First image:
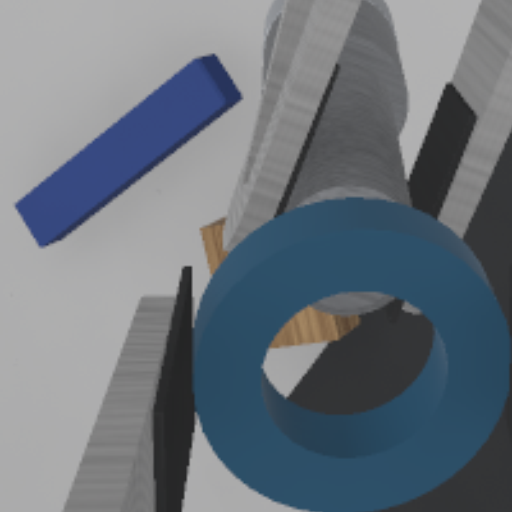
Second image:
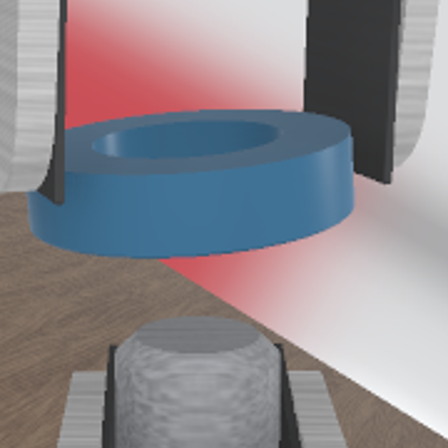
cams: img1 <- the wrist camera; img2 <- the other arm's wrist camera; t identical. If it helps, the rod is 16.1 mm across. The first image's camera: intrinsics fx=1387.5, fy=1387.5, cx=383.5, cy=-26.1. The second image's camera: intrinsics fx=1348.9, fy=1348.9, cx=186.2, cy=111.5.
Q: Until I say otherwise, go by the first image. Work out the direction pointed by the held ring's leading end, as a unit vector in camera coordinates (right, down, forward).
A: [-0.14, -0.27, 0.95]
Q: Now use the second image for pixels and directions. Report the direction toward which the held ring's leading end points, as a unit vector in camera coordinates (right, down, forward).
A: [0.07, 0.98, 0.17]
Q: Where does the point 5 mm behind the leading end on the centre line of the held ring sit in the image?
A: (188, 163)
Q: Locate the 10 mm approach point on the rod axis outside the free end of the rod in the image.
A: (197, 233)
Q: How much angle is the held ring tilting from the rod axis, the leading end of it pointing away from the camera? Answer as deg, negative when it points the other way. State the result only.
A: 2
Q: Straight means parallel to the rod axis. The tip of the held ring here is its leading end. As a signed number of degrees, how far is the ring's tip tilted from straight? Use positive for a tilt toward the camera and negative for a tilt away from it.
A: -2°
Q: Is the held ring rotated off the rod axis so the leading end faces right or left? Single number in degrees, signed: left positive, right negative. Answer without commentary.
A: -4
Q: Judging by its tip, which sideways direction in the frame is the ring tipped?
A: Right
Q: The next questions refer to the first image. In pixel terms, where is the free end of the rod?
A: (348, 260)
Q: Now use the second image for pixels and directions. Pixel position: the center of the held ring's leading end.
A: (192, 213)
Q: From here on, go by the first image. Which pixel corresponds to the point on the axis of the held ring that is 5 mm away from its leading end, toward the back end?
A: (352, 362)
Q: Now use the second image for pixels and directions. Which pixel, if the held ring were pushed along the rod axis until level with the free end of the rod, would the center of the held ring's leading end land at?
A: (191, 324)
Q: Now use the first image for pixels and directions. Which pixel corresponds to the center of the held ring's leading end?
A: (346, 336)
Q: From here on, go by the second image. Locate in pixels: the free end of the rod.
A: (197, 334)
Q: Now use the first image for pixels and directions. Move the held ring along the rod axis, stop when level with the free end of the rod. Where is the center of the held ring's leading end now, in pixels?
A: (342, 284)
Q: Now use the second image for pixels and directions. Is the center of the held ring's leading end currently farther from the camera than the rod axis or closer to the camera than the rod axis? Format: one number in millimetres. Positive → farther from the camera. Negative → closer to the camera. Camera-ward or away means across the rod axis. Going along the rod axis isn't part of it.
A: 3.0
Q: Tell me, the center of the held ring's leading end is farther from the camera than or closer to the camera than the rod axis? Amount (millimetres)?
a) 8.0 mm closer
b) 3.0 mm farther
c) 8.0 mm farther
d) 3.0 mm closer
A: b
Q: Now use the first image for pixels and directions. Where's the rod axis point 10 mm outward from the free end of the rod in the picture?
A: (352, 304)
